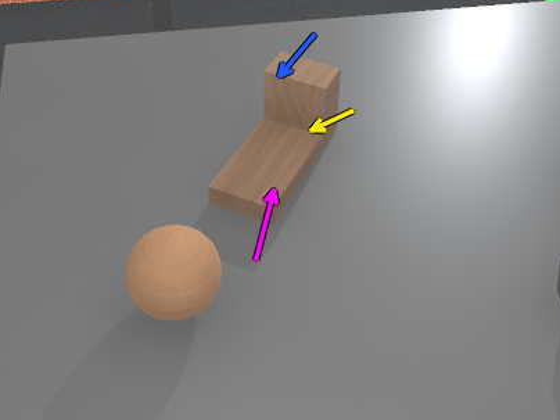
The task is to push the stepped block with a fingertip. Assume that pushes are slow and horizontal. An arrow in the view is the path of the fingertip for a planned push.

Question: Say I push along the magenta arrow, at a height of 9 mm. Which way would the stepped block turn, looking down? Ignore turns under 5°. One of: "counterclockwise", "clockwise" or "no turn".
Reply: no turn
